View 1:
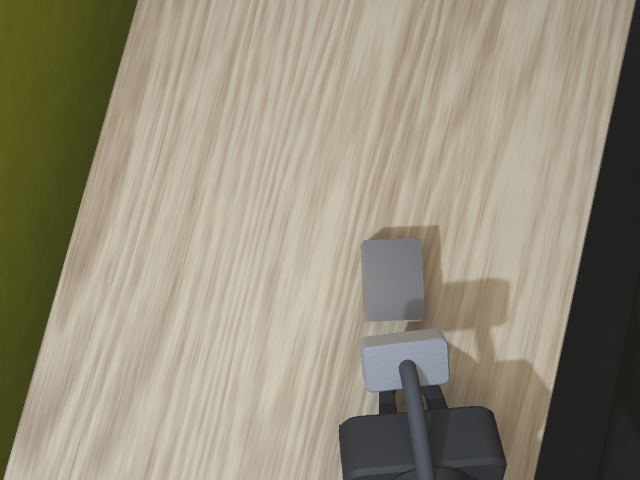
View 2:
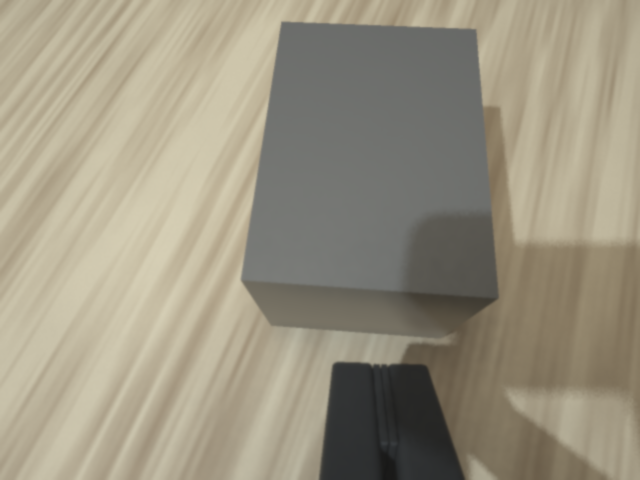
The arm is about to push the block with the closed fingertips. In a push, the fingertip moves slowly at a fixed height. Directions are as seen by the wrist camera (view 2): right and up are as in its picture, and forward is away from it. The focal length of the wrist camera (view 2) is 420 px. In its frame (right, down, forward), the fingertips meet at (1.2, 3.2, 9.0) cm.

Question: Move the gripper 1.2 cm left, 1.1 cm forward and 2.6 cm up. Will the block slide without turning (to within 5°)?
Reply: No

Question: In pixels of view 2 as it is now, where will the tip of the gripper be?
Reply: (320, 265)

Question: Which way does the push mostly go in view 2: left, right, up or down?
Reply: up
